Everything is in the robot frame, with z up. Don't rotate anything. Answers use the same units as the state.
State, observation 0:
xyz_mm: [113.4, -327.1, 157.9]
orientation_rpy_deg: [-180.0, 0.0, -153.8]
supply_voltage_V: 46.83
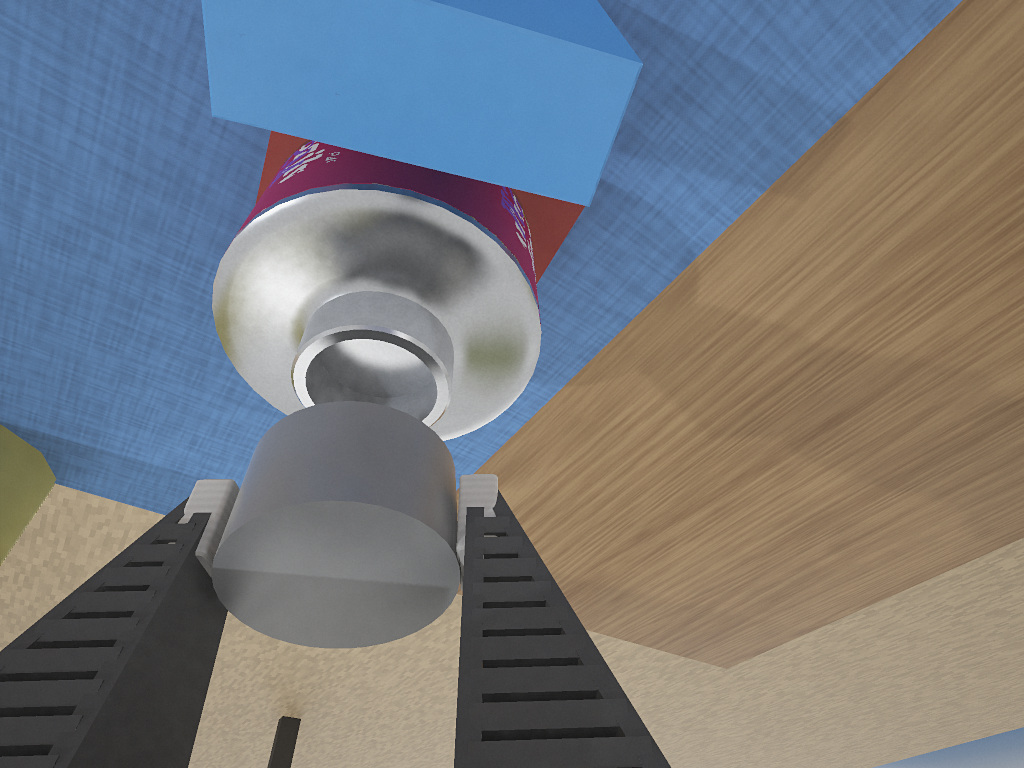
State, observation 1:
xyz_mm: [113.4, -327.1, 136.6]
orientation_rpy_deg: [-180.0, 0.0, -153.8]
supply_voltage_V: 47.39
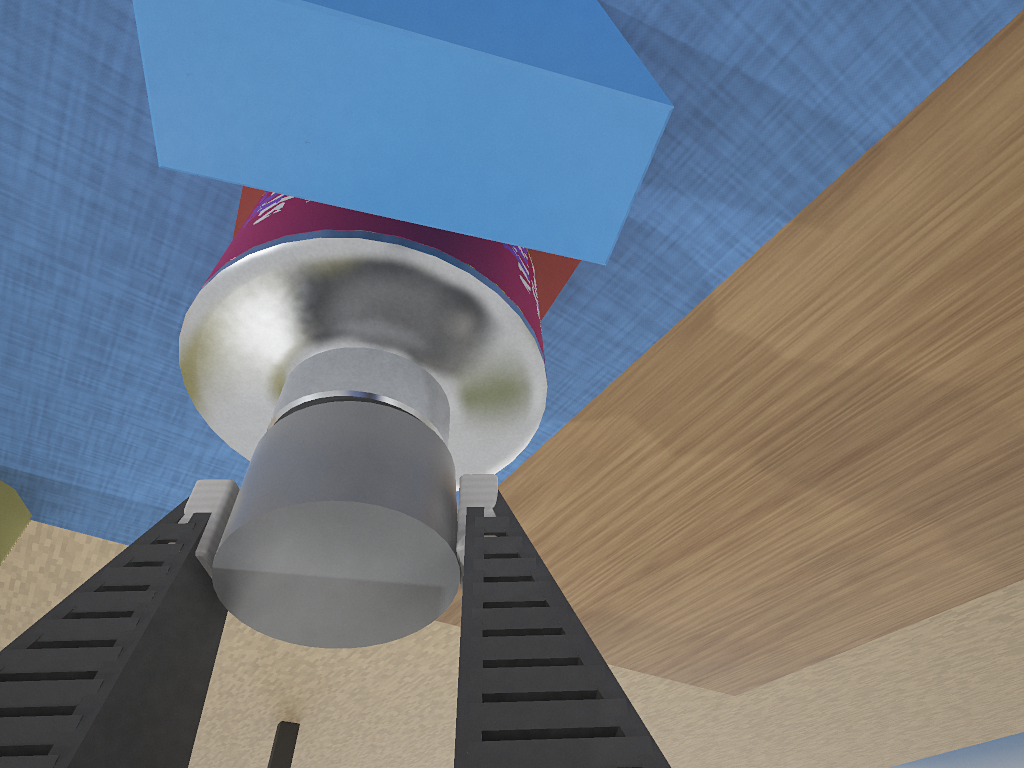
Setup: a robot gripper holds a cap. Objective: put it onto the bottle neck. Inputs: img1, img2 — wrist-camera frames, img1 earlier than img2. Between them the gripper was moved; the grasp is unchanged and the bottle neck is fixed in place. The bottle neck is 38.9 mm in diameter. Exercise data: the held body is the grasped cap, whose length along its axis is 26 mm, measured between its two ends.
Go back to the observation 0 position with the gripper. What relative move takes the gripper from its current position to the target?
[0.0, 0.0, 21.3]
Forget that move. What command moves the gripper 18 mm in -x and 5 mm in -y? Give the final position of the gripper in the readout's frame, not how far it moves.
[95.4, -332.1, 136.6]
